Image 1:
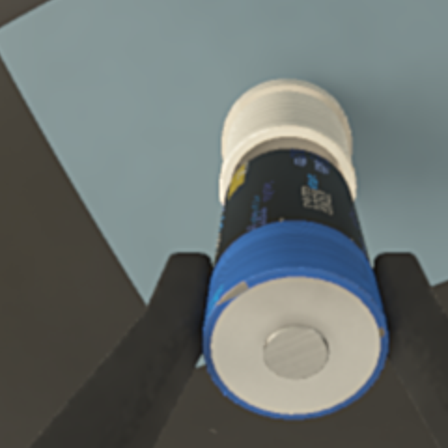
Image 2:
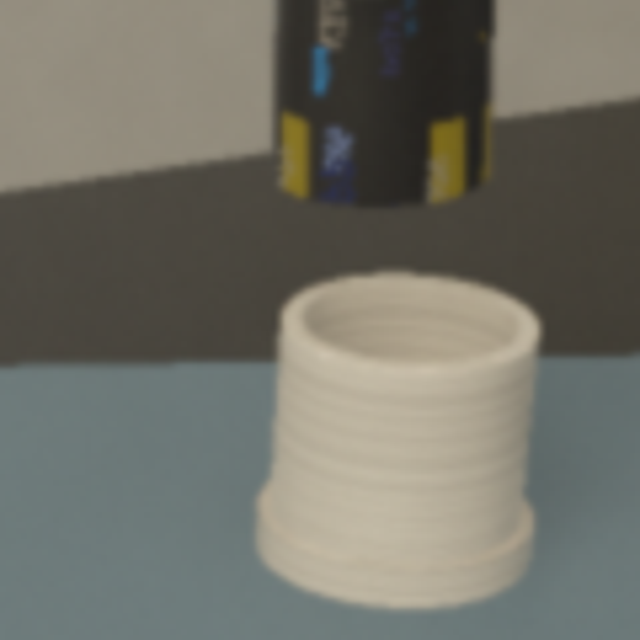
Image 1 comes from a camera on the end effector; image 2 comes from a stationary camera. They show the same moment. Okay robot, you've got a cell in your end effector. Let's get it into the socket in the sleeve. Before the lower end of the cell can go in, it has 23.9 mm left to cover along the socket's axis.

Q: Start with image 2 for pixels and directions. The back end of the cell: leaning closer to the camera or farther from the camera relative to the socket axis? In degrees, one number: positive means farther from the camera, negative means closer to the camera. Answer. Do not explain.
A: 1.2
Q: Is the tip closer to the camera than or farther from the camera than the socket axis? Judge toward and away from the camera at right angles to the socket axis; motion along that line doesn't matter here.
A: Farther
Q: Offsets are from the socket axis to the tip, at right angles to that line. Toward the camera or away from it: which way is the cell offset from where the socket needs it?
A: Away
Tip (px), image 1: (288, 209)
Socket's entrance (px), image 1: (288, 190)
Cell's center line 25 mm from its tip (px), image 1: (290, 255)
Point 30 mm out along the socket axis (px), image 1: (289, 242)
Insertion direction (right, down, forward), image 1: [0.00, -0.45, 0.89]
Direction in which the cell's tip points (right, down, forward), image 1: [-0.01, -0.40, 0.92]
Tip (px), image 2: (380, 174)
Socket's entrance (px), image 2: (409, 320)
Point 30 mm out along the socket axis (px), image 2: (424, 141)
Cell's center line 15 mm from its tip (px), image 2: (382, 81)
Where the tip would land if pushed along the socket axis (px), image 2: (370, 315)
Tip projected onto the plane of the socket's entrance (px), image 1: (287, 170)
